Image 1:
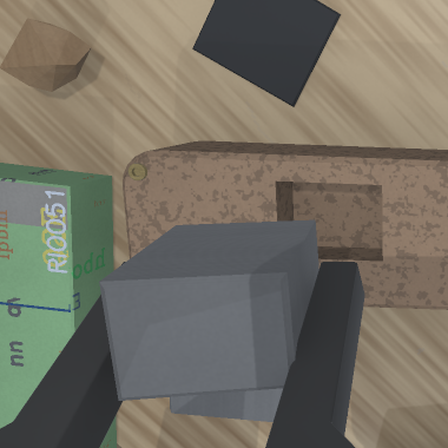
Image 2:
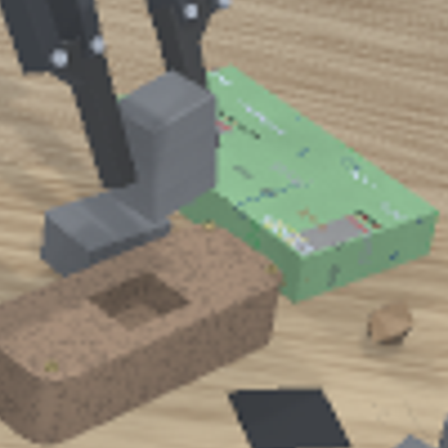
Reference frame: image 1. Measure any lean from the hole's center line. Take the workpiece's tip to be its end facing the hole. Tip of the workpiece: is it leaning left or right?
Left.
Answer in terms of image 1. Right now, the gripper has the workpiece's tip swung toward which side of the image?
Left
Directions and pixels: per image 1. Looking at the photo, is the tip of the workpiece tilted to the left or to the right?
To the left.
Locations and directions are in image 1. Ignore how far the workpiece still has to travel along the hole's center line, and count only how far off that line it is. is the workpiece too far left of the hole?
yes
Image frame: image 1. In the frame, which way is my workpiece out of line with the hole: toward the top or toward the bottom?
bottom
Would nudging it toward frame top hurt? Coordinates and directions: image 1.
No
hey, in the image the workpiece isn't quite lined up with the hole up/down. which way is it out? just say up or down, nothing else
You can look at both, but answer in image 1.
down
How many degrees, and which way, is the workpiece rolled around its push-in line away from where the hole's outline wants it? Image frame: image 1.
2.1° counterclockwise.
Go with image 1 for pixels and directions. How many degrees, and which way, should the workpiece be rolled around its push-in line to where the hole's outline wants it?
2.1° clockwise.
